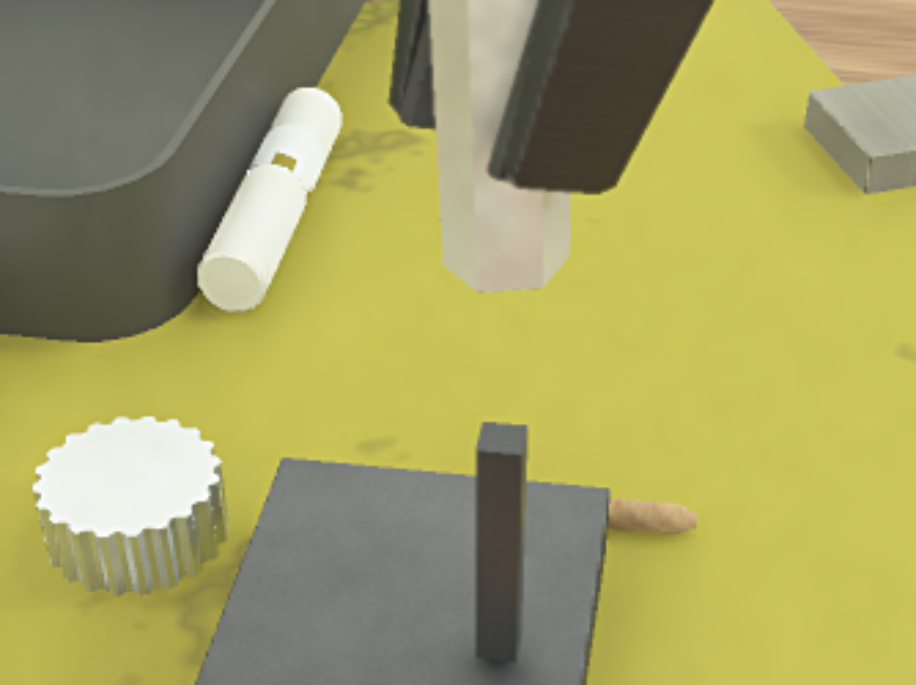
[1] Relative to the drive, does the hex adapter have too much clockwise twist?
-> Yes.
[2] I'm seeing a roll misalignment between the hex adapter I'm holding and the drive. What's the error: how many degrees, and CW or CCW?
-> 18° CW
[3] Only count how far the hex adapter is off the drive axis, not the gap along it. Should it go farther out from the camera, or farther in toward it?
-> Farther out from the camera, 1 mm.
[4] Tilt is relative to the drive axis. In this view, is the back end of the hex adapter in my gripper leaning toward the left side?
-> Yes
